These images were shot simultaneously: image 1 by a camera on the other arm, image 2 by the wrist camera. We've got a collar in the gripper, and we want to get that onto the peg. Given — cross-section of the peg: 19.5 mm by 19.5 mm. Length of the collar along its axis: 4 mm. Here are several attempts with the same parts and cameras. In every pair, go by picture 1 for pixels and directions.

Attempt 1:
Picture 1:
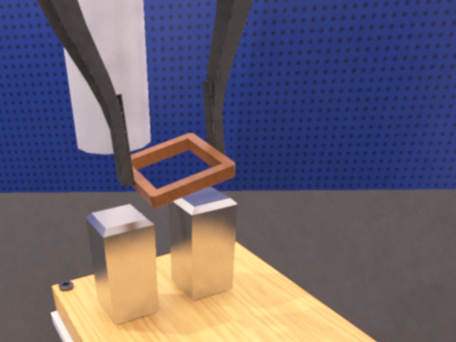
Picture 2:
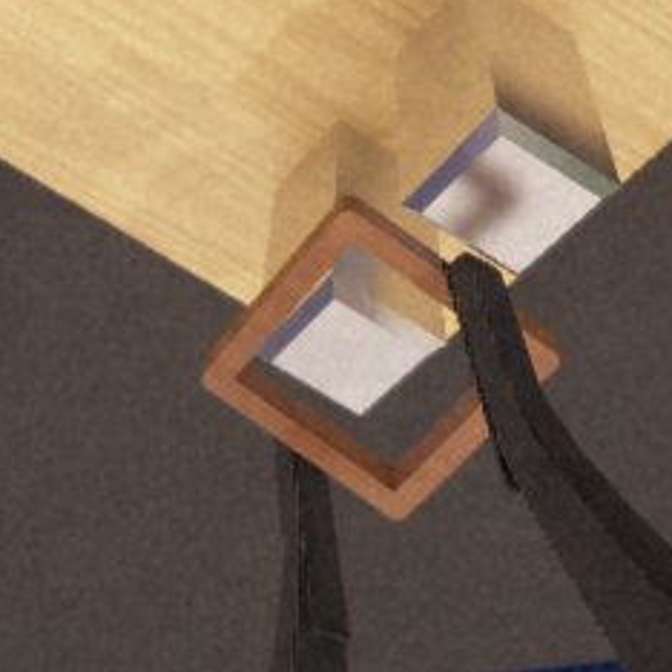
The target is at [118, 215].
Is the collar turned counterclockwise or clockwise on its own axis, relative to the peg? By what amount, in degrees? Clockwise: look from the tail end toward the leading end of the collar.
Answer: 1° clockwise
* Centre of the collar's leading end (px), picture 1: [174, 174]

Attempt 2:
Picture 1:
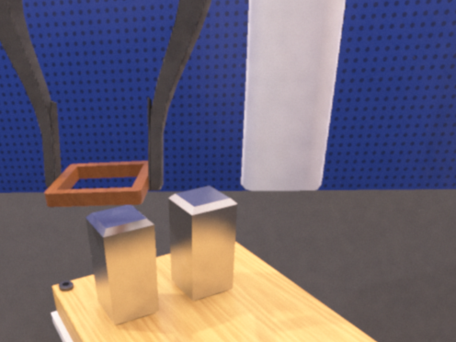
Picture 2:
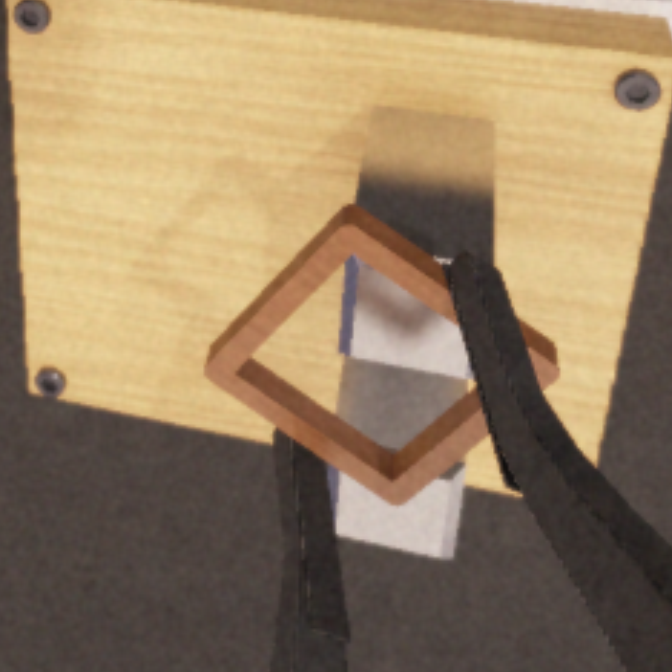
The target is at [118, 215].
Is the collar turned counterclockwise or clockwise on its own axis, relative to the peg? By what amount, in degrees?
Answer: 33° clockwise
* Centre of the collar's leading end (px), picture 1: [104, 189]

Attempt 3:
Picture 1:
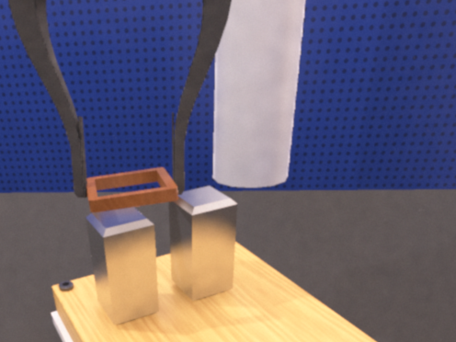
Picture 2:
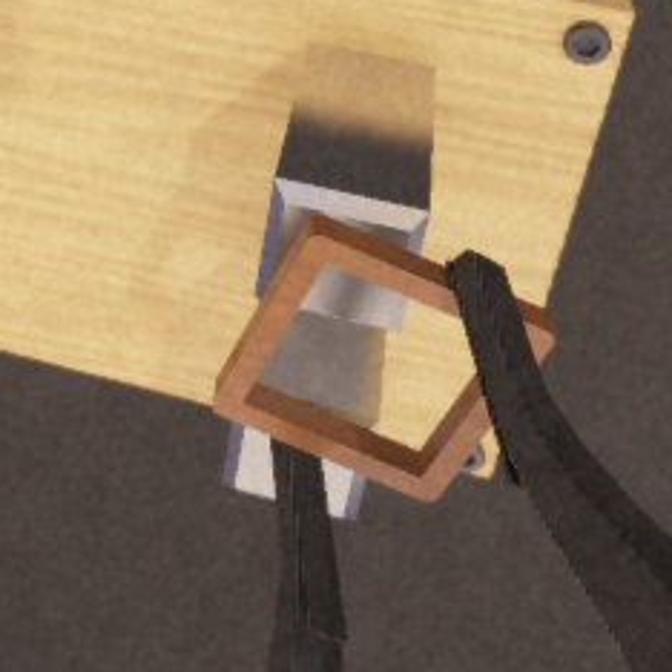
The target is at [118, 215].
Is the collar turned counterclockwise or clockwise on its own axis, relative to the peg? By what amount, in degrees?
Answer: 16° clockwise
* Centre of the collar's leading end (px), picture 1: [130, 194]

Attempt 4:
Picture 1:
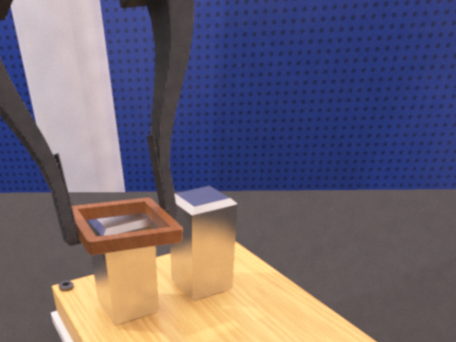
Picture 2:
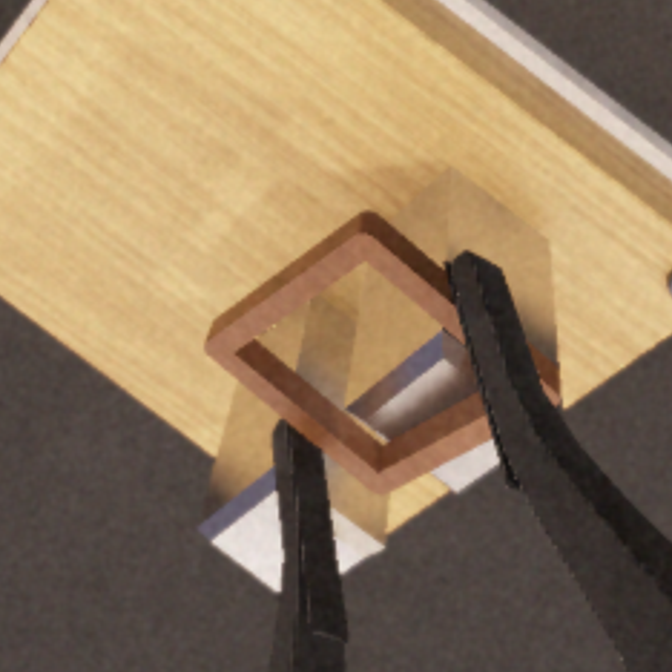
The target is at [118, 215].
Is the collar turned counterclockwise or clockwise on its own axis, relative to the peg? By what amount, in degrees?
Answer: 4° clockwise
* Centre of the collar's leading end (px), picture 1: [122, 230]
